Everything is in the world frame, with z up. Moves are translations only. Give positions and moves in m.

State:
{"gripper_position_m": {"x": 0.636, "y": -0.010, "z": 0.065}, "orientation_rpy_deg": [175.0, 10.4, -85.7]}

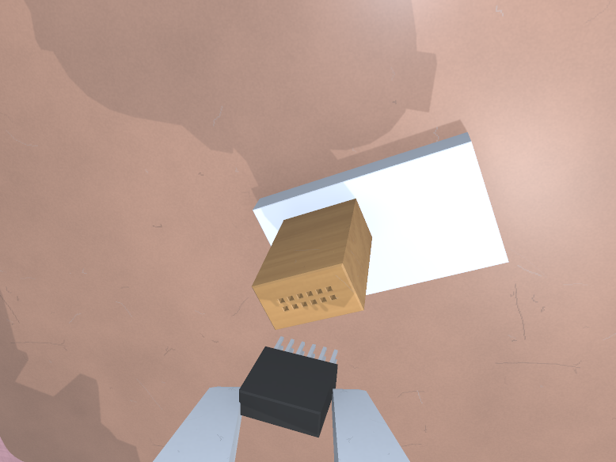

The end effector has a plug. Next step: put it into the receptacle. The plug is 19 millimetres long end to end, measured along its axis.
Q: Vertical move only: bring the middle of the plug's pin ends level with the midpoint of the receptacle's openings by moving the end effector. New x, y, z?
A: {"x": 0.636, "y": -0.010, "z": 0.055}
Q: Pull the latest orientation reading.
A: [175.0, 10.4, -85.7]
